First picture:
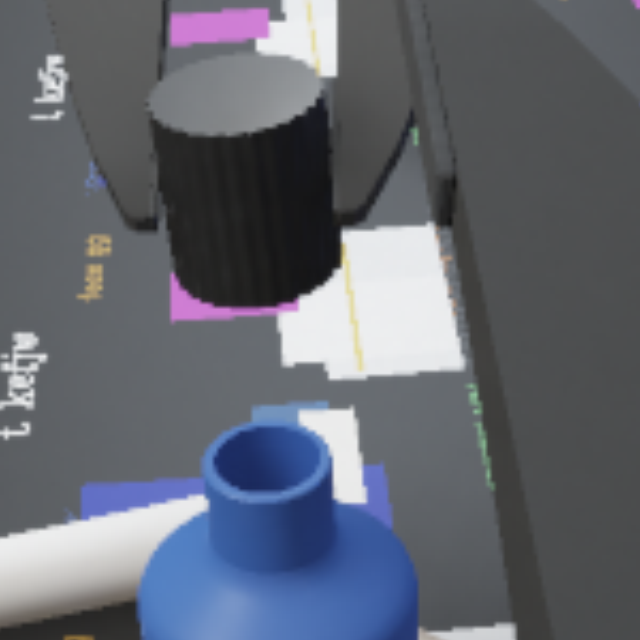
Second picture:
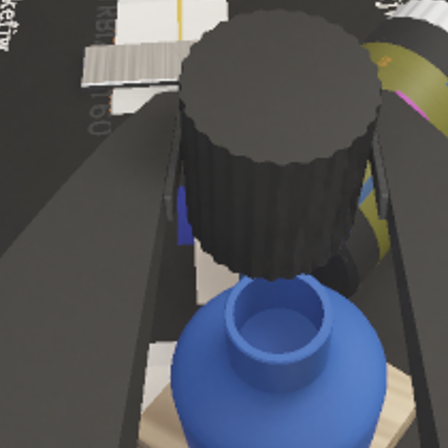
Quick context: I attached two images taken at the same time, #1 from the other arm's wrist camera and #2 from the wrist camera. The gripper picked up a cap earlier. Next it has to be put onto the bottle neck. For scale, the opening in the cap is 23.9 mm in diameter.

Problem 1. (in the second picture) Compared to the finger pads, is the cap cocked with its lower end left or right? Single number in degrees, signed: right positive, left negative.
-3

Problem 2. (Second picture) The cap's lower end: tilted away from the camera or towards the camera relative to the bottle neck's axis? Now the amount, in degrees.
away, 1°

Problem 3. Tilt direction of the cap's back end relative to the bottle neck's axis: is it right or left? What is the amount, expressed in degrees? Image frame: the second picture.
right, 3°

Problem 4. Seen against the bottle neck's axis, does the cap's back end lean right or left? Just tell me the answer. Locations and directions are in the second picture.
right

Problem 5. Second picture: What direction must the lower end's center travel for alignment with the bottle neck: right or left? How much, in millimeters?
right, 1.1 mm

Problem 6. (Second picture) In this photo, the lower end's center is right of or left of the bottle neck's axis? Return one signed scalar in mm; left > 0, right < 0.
1.1

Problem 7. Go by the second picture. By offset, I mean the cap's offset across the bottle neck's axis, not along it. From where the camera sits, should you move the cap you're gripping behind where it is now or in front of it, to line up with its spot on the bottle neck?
Behind

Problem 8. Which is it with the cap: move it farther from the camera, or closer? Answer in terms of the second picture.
Move it farther from the camera, 1.0 mm.

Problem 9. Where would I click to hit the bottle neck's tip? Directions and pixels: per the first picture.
(267, 459)

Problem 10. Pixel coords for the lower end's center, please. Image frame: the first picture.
(259, 262)

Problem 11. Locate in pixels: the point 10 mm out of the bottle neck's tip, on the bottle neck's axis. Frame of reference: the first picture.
(263, 415)

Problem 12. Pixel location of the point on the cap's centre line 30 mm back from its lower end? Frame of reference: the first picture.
(236, 102)

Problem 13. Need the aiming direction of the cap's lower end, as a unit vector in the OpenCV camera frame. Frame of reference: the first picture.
[0.13, 0.91, 0.39]

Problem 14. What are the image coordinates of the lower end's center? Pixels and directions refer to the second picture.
(270, 206)

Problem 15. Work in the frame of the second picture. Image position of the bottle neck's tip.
(278, 312)

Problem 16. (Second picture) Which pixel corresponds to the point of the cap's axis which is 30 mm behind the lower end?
(280, 89)

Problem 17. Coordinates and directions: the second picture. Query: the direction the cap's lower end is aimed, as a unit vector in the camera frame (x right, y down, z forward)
[-0.05, 0.64, 0.77]

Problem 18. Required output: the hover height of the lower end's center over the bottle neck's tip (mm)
41.3 mm

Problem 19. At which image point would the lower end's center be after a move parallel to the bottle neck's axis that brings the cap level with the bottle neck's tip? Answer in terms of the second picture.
(272, 317)

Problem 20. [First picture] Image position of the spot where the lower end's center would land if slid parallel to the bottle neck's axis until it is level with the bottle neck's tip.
(273, 455)

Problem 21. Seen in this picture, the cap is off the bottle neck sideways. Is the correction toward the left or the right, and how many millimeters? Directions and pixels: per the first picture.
Toward the left, 1.2 mm

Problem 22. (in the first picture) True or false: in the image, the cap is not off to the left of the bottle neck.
True
